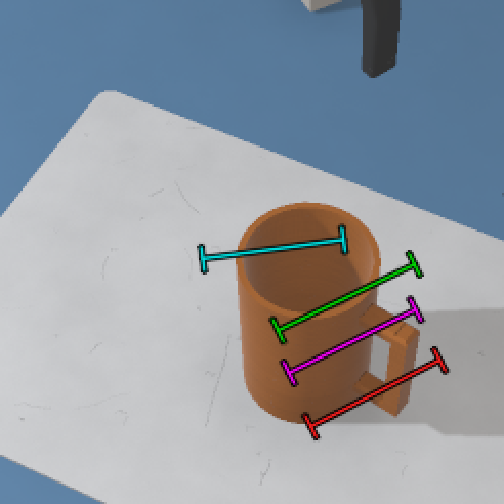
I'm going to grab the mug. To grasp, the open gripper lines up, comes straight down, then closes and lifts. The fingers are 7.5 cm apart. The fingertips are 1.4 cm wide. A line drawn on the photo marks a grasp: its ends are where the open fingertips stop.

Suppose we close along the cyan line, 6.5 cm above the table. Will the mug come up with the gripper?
No.
